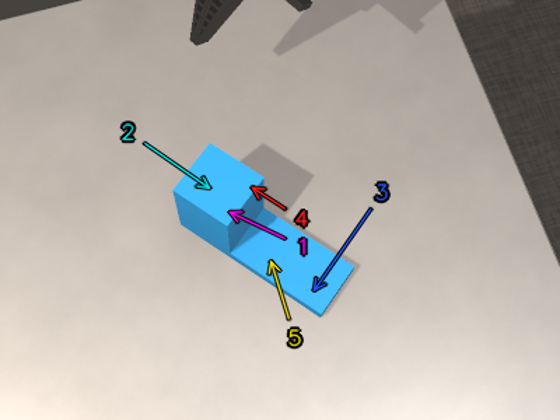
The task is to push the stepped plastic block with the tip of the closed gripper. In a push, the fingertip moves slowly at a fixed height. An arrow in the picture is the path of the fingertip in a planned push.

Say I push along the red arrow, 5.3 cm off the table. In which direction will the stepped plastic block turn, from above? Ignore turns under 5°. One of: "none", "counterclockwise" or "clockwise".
counterclockwise
